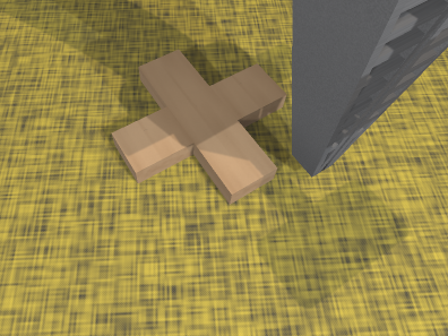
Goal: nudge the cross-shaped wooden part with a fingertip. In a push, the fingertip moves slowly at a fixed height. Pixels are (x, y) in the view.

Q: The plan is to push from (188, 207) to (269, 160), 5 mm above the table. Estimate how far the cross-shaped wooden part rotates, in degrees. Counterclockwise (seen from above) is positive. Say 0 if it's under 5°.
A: 33
